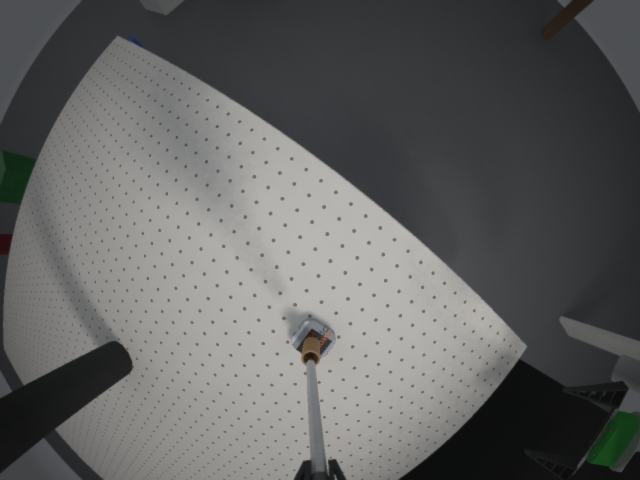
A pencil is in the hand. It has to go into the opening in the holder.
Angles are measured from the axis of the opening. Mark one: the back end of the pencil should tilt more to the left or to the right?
left
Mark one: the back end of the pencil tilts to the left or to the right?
right
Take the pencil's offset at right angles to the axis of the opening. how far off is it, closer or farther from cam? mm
closer, 9 mm
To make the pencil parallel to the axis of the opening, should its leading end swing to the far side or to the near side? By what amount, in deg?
1 degree to the far side
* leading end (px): [310, 357]
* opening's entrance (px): [310, 358]
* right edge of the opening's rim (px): [318, 359]
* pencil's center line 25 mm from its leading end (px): [311, 373]
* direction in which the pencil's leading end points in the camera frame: [-0.07, -0.03, 1.00]
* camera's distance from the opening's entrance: 23.8 cm
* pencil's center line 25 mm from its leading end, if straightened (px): [309, 372]
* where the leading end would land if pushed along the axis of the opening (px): [310, 350]
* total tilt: 4 degrees
